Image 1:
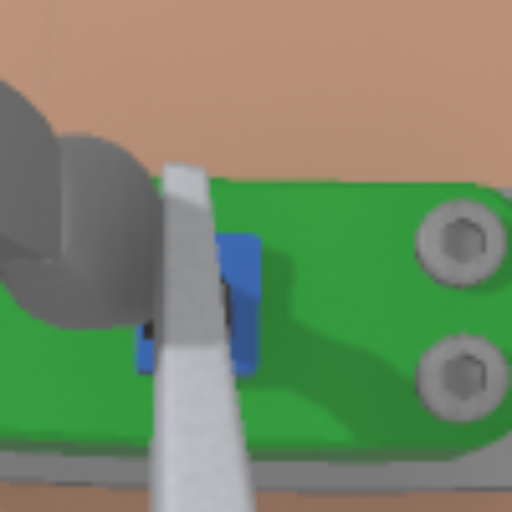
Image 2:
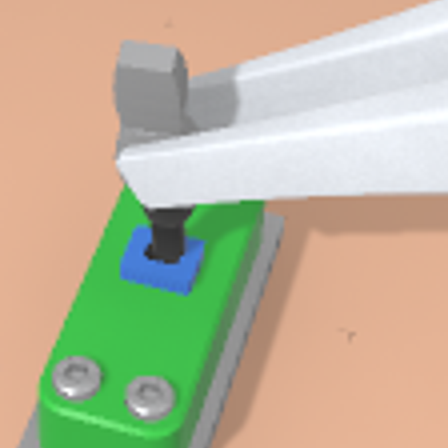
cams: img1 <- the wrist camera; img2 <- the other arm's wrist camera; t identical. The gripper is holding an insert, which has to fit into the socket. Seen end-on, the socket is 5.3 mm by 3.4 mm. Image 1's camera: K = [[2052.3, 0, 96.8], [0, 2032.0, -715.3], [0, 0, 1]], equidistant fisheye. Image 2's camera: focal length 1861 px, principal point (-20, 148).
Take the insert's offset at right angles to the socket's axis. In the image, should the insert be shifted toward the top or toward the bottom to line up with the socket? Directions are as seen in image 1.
Toward the top

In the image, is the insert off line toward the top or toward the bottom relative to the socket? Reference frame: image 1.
Toward the bottom

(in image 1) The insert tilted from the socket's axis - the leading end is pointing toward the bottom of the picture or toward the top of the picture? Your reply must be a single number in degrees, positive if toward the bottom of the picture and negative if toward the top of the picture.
0

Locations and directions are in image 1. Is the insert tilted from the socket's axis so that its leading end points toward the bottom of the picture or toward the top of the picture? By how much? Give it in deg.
0°

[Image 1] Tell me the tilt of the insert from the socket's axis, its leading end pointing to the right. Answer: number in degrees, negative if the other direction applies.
+19

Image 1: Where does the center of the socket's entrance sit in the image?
(199, 302)

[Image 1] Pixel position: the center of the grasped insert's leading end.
(214, 311)

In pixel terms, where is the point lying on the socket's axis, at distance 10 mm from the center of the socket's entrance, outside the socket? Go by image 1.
(209, 279)

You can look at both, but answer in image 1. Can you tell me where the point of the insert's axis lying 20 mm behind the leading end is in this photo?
(134, 265)

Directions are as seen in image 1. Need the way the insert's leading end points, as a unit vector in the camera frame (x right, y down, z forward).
[0.30, 0.59, 0.75]

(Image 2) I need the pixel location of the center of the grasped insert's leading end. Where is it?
(170, 246)

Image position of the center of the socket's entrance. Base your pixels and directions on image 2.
(162, 253)

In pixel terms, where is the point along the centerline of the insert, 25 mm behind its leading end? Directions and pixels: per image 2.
(161, 171)

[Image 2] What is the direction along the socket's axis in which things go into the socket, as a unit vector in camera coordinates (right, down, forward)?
[0.04, 0.71, 0.71]

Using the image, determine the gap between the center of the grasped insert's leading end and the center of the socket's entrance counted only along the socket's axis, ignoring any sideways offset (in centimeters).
0.06 cm

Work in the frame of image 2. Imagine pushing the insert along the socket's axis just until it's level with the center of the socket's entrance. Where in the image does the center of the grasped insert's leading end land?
(170, 249)

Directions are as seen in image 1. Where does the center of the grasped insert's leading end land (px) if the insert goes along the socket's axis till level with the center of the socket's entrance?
(213, 312)

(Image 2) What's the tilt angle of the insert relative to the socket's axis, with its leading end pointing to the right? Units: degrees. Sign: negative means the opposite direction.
+4
